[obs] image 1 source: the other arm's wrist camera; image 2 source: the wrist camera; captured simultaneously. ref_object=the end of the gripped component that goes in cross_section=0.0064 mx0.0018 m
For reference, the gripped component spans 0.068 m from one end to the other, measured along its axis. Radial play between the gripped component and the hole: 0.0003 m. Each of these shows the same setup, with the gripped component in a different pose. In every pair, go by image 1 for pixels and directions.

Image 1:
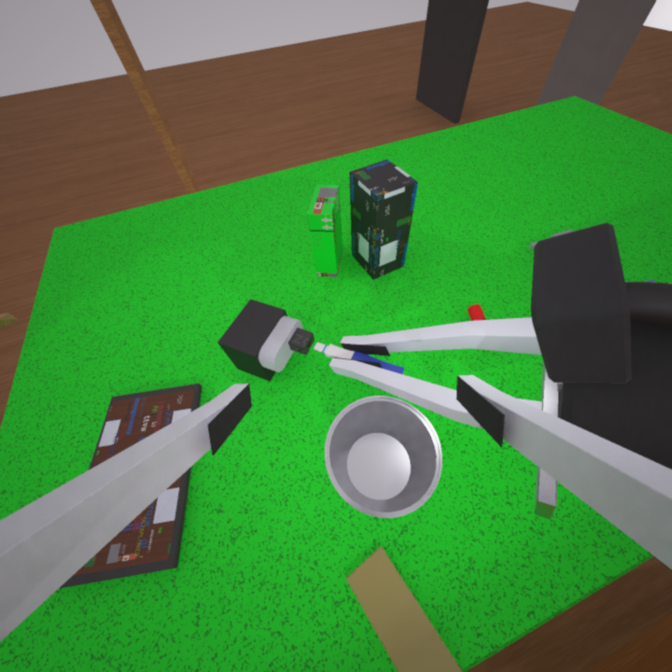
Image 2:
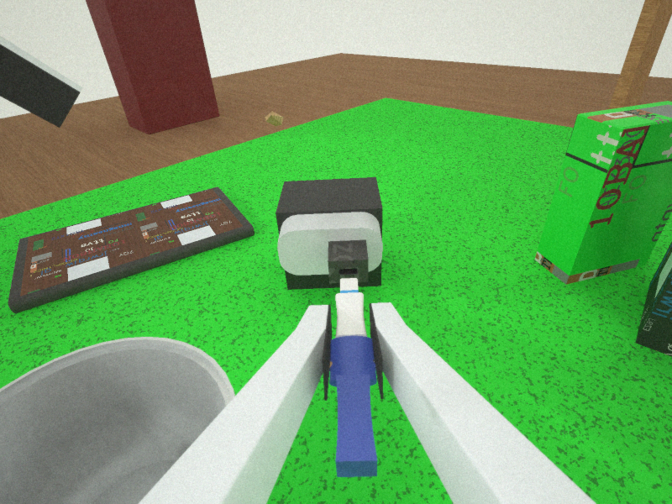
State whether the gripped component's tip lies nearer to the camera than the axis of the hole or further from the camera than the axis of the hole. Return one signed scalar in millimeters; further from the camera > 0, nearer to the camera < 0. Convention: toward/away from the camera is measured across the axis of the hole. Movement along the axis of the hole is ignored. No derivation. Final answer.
0
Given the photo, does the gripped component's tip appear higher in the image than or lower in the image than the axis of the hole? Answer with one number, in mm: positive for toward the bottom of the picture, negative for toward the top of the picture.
0
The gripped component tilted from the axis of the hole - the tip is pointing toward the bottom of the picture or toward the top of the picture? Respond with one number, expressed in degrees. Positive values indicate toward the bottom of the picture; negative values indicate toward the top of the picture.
0
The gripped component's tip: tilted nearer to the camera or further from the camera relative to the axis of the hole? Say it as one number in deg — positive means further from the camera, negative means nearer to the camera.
0
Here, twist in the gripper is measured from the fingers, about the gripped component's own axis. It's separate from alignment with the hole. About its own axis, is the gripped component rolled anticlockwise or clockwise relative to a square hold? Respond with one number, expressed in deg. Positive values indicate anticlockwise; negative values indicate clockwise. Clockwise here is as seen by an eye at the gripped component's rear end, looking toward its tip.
0
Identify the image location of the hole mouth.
(309, 343)

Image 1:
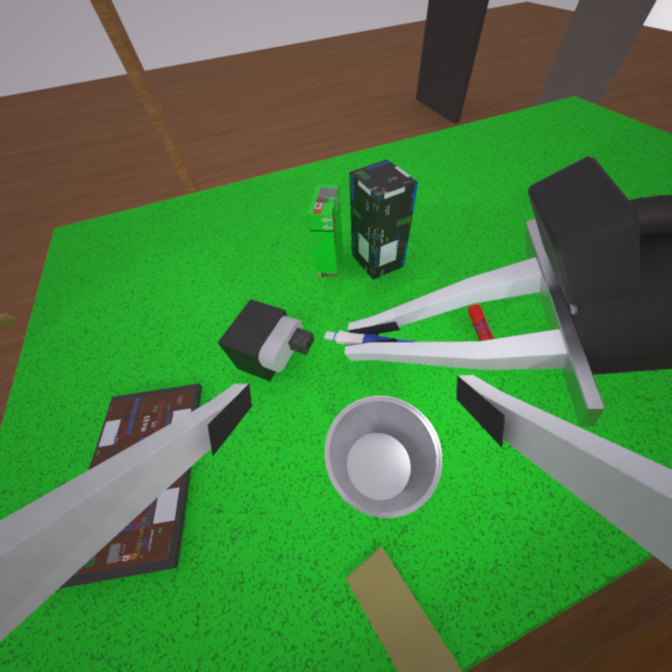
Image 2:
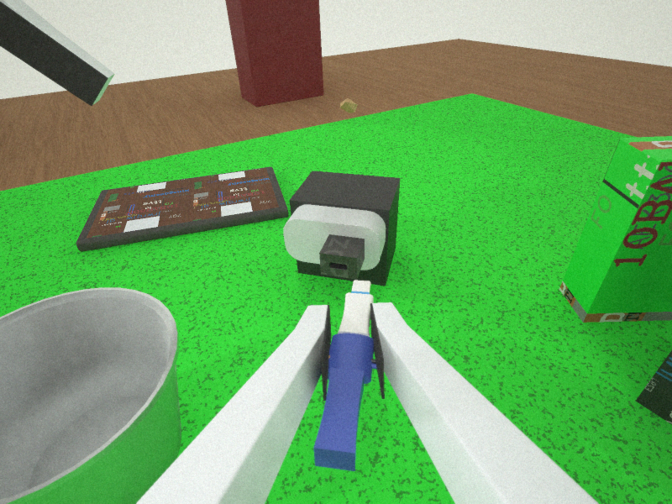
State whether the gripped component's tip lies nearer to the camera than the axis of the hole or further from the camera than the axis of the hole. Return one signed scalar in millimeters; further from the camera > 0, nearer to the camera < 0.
5
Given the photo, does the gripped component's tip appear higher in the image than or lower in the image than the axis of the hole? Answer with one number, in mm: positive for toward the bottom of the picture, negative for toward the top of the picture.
-10
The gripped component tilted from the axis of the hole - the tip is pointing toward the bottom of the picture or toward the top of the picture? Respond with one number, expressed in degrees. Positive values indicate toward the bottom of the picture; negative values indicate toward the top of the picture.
9
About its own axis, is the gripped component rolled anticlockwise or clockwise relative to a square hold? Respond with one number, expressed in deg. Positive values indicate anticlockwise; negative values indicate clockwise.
-2
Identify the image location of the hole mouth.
(309, 343)

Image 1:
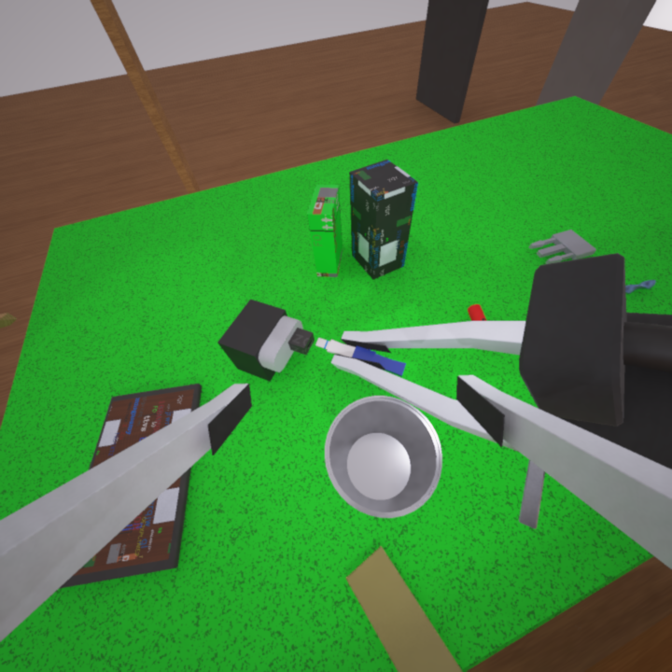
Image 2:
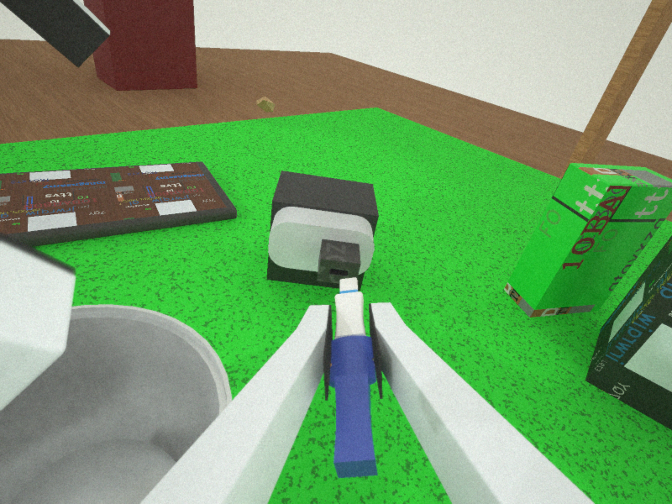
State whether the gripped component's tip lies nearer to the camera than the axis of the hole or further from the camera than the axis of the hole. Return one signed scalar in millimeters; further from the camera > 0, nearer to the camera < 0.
1
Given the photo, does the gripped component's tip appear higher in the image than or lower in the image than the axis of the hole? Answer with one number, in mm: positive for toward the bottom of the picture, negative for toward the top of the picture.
-4
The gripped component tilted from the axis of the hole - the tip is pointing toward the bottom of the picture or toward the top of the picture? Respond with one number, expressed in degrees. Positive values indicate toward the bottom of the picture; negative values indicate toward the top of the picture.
0
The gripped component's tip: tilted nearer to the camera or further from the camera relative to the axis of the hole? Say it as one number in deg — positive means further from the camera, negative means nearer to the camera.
0
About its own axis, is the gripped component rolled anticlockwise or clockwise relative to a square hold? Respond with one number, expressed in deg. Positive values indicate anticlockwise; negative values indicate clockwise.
6
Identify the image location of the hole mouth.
(309, 343)
